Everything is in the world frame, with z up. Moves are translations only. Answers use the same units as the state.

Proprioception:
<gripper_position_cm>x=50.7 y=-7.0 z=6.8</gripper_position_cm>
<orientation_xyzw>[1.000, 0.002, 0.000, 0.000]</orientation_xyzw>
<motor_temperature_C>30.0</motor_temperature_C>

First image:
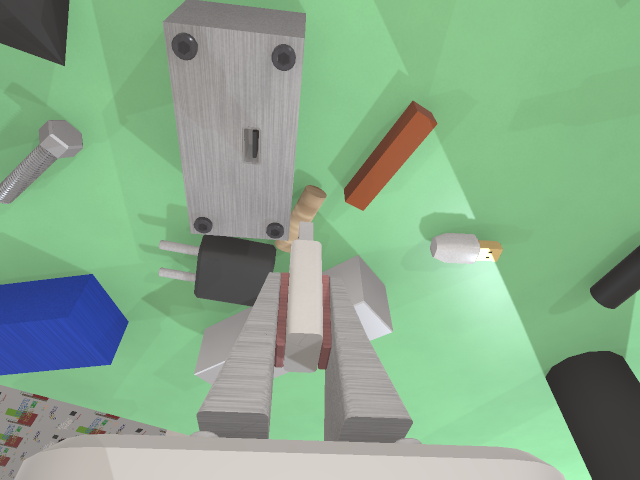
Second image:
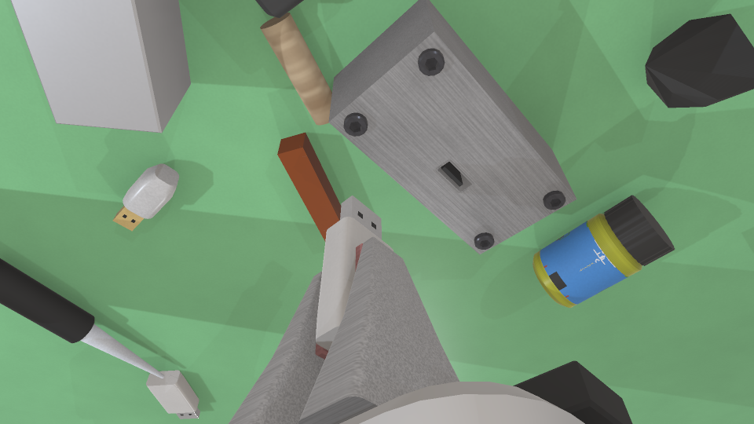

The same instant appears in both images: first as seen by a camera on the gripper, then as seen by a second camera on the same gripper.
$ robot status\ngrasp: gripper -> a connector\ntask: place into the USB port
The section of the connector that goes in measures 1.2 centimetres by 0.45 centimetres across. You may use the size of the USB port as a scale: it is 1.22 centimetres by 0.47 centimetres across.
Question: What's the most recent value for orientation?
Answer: [1.000, 0.002, 0.000, 0.000]
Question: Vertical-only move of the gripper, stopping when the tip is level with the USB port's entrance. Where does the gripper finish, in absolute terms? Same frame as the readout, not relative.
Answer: x=50.7 y=-7.0 z=5.0
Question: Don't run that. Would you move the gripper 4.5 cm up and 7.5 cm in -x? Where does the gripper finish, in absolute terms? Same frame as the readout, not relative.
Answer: x=43.2 y=-7.0 z=11.3
